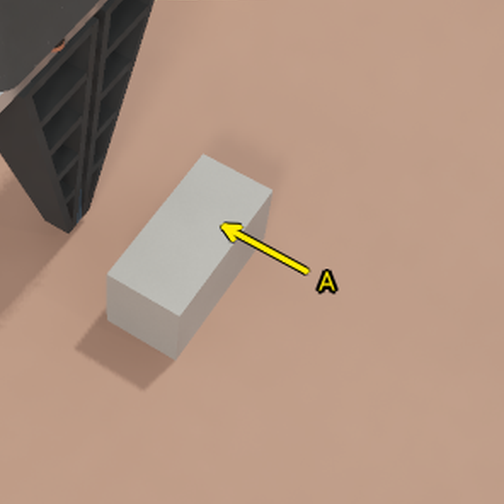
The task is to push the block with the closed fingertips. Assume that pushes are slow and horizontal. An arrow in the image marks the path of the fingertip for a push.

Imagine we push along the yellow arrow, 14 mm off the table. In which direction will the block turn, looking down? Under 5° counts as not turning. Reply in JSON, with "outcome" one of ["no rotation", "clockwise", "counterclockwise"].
{"outcome": "counterclockwise"}

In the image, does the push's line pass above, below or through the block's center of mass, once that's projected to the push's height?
Above it

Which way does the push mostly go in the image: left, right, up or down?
left
